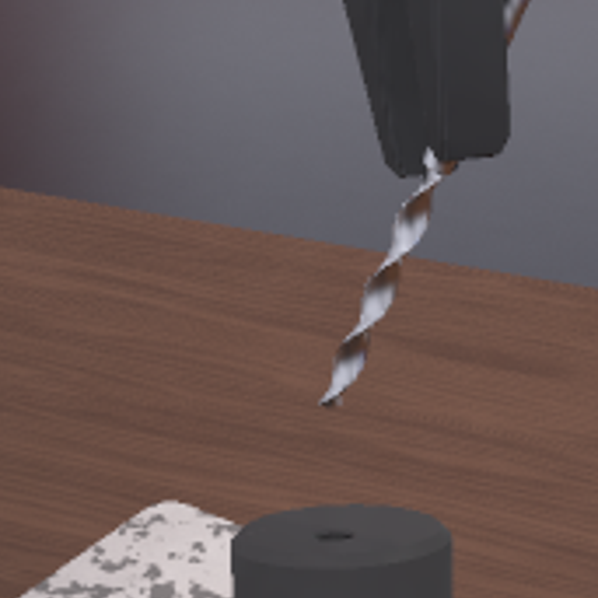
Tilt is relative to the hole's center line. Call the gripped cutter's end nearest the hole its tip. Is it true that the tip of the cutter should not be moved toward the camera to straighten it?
No
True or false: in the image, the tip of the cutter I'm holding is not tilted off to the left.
False
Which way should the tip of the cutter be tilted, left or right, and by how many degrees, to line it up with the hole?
Right, 23 degrees
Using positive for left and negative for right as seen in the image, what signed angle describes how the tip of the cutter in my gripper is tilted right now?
23°
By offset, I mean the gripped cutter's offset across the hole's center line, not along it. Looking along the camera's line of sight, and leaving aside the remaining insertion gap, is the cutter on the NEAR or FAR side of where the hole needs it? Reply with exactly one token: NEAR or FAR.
NEAR
